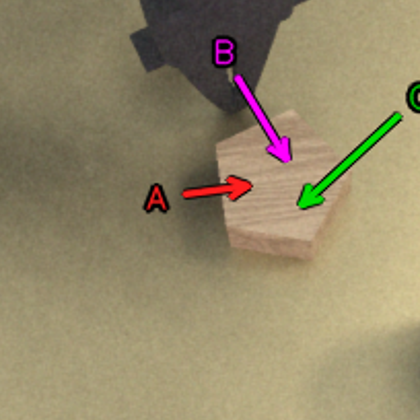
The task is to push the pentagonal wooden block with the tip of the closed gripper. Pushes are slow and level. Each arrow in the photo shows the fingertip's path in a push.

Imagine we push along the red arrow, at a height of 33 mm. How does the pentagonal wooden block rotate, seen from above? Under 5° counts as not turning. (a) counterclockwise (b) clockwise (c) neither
c
